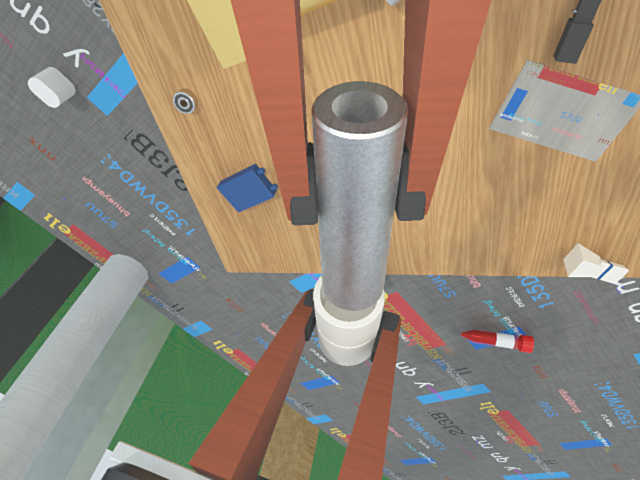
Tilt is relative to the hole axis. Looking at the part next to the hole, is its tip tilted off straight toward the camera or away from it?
Its tip is tilted off toward the camera.
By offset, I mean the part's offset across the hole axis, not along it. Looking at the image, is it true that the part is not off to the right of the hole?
No
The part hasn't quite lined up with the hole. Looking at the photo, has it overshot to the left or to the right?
It has overshot to the right.
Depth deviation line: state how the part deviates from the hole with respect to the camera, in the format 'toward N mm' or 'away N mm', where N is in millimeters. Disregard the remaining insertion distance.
toward 1.3 mm
